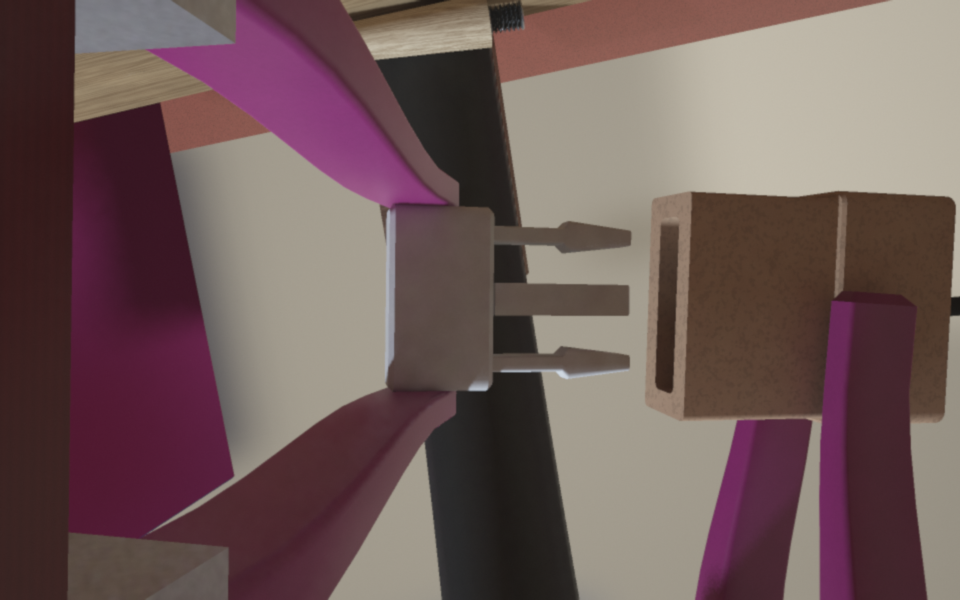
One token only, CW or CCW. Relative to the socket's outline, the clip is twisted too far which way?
CCW
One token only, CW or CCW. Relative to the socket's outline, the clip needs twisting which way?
CW
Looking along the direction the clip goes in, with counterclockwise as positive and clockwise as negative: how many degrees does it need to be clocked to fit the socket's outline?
-2.7°
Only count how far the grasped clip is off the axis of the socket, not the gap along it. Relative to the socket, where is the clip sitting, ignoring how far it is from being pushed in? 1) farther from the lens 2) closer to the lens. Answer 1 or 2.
1
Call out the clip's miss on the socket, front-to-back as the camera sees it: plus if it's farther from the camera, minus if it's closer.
+14.4 mm
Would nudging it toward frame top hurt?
Yes
